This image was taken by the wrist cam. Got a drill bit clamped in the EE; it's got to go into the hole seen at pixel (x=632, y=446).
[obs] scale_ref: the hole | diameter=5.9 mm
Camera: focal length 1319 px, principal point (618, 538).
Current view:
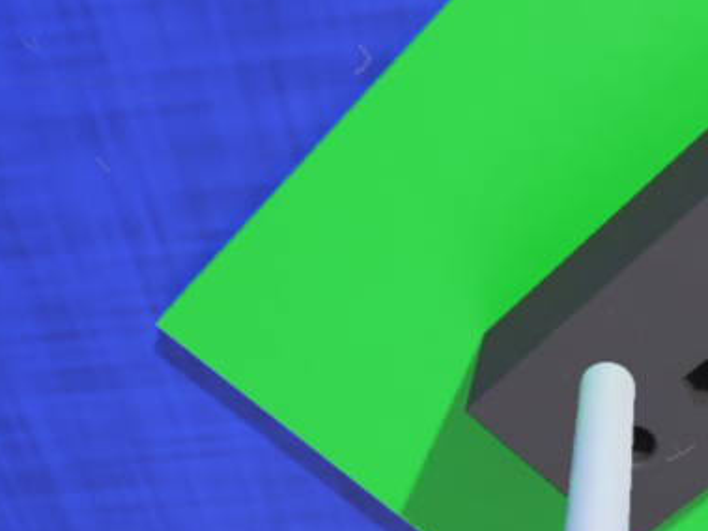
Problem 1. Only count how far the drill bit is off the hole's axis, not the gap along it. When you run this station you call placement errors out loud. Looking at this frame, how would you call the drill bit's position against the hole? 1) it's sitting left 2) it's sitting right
1

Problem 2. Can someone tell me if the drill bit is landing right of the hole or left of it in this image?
It's landing left of it.

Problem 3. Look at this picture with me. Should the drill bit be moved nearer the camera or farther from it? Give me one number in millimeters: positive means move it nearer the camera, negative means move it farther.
-25.2 mm
